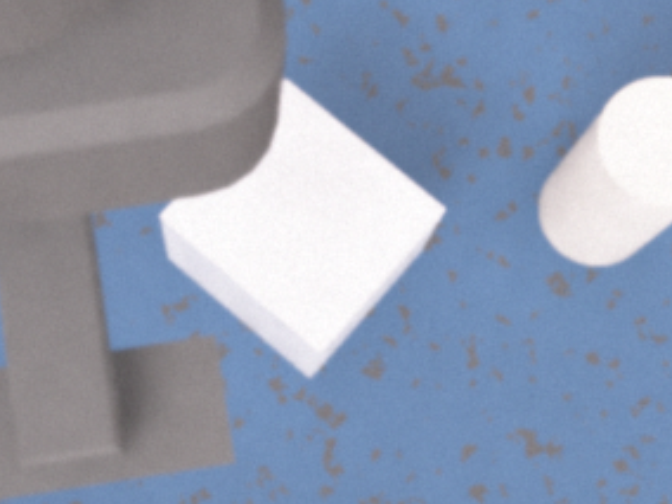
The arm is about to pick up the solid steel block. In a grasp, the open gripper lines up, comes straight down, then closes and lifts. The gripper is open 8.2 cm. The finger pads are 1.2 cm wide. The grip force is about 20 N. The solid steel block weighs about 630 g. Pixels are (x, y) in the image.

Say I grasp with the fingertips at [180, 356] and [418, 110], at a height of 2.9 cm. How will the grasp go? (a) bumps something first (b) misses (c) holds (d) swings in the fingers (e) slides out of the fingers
c
